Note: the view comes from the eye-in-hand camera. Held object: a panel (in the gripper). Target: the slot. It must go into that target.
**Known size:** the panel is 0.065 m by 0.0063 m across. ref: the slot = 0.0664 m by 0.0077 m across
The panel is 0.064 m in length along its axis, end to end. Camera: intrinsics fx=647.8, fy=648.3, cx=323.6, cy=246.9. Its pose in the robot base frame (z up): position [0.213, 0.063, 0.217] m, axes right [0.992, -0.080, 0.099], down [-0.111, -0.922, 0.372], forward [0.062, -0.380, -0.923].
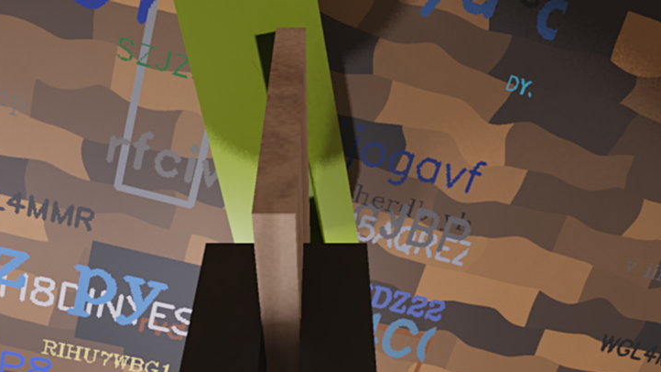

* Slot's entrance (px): [294, 155]
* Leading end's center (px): [295, 154]
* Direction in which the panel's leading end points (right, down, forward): [0.00, -0.66, 0.75]
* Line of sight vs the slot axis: 14 degrees

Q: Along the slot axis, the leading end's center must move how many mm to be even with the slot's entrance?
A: Hard to tell from nearly end-on: about 15 to 34 mm. A look from the side would help.
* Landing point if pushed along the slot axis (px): [291, 137]
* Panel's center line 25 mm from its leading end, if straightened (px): [302, 182]
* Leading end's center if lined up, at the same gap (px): [298, 174]

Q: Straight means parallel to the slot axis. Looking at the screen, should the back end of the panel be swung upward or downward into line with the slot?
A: upward

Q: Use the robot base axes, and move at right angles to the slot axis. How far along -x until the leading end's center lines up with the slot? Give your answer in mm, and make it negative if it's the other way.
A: 0

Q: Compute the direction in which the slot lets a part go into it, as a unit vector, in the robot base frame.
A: [0.00, 0.00, -1.00]

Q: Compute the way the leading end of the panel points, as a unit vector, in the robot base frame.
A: [0.12, 0.33, -0.94]

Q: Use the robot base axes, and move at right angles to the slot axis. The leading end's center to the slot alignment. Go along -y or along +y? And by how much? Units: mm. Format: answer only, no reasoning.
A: 5 mm -y

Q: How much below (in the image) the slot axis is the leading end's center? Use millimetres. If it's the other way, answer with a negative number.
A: -5

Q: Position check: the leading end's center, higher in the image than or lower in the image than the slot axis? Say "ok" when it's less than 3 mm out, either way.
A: Higher

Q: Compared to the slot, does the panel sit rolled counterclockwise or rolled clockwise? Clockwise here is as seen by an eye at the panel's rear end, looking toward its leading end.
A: Clockwise

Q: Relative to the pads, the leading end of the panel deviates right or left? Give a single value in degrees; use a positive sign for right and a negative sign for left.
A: 0

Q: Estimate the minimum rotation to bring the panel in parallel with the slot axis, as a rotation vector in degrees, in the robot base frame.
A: [-19, 7, 0]
